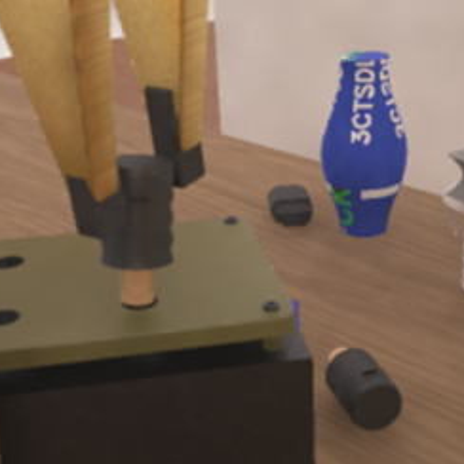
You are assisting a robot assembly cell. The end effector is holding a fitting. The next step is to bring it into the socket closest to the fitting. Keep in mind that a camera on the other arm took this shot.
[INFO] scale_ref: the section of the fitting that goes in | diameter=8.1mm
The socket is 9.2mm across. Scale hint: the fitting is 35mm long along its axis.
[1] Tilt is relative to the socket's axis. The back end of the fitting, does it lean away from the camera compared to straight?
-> Yes
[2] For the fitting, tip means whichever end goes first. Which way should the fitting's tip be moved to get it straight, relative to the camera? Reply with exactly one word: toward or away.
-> away
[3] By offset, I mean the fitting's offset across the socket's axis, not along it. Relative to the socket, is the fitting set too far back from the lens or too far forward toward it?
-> Too far forward toward the lens, 4.4 mm.
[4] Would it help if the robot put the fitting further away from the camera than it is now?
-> Yes
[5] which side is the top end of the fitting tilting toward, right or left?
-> right
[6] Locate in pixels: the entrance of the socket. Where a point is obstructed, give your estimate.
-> [140, 302]
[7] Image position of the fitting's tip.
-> [137, 299]
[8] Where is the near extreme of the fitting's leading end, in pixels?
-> [138, 305]
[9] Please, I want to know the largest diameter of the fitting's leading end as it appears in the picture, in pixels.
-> 31 px
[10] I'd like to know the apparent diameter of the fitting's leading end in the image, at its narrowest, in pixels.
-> 10 px
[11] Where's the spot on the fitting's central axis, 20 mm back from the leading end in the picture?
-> [136, 220]
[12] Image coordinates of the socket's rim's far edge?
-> [139, 294]
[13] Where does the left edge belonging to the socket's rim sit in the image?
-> [121, 303]
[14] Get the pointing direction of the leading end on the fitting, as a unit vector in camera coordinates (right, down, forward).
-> [-0.03, 0.95, 0.31]
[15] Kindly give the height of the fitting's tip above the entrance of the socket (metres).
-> 0.0027 m
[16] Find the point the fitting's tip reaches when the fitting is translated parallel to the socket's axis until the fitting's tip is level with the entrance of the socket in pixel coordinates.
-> [138, 309]
